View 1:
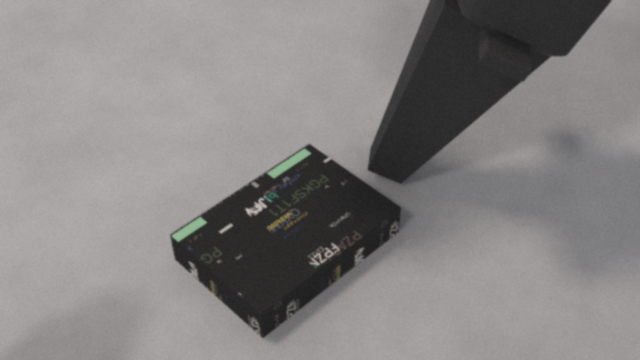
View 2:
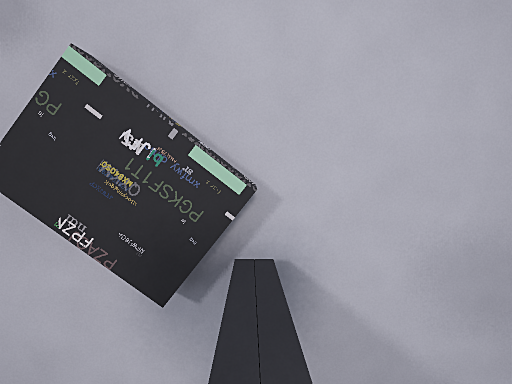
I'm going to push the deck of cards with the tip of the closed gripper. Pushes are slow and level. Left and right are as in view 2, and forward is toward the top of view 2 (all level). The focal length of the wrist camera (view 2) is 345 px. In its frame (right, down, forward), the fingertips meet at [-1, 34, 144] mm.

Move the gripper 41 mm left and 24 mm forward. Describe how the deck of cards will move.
It slides, and turns clockwise by about 10° (seen from above).

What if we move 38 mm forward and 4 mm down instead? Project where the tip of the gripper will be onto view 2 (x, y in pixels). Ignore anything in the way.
[253, 181]
